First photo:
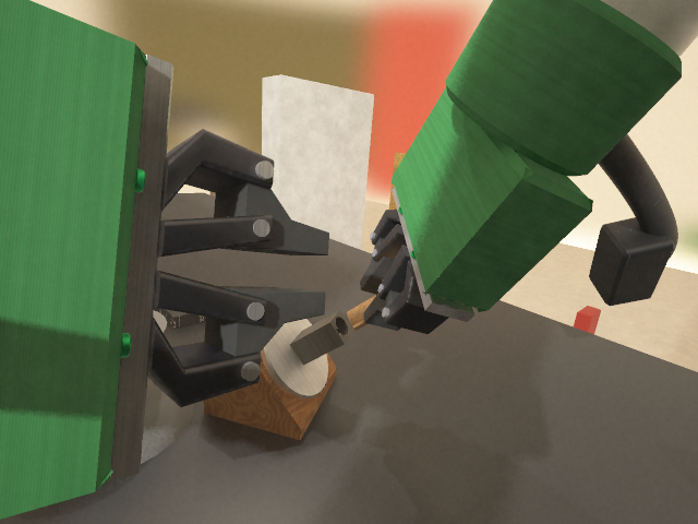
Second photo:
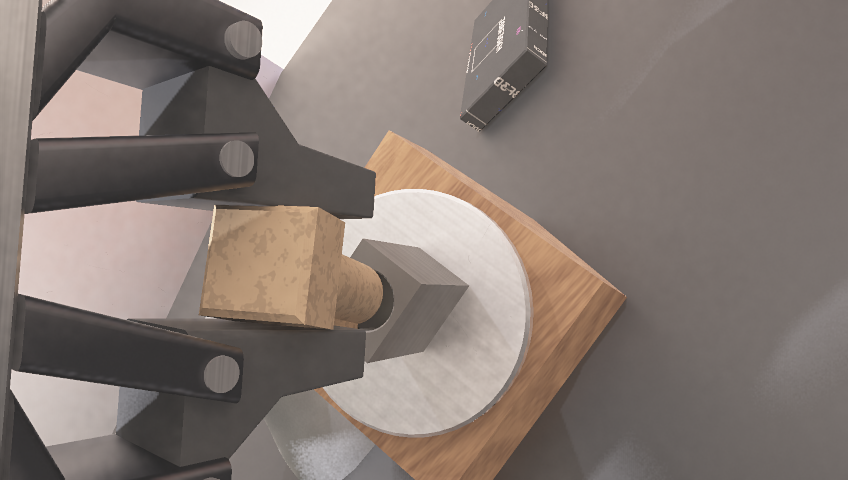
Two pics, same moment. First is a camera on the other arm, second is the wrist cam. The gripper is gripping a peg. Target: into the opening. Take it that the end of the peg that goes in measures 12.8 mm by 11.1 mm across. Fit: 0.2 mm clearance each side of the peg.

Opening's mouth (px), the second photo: (364, 300)
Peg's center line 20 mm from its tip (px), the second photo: (308, 278)
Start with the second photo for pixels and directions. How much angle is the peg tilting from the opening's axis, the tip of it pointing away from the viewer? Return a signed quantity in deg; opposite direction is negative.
5
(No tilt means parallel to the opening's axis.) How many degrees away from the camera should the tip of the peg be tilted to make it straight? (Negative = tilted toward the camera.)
-5°
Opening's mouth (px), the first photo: (342, 326)
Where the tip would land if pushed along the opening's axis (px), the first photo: (343, 325)
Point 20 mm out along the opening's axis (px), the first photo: (370, 311)
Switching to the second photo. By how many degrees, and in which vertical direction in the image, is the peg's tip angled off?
7° down
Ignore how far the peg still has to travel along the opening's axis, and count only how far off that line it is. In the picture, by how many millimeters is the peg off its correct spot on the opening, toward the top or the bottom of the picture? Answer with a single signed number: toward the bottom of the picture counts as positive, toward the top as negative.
-1 mm
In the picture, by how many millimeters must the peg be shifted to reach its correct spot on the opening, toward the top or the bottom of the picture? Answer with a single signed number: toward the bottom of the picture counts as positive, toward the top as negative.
+1 mm
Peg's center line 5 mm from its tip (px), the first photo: (359, 315)
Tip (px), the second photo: (353, 293)
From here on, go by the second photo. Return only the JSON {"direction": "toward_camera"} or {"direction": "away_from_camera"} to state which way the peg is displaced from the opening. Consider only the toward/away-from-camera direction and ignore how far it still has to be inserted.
{"direction": "toward_camera"}
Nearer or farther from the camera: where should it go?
farther
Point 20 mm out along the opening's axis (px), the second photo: (313, 301)
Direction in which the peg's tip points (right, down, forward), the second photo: [0.26, 0.18, 0.95]
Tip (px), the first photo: (352, 319)
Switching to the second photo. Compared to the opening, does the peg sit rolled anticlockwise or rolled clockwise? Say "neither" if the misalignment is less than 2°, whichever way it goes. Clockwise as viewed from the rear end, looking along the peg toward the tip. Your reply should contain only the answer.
Anticlockwise
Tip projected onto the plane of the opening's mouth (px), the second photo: (369, 293)
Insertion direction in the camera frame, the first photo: [-0.80, 0.49, 0.36]
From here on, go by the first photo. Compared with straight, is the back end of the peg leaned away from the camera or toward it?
Away from the camera
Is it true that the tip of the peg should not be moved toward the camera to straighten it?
Yes
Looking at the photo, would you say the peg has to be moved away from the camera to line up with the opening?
No
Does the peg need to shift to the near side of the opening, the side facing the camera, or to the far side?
near
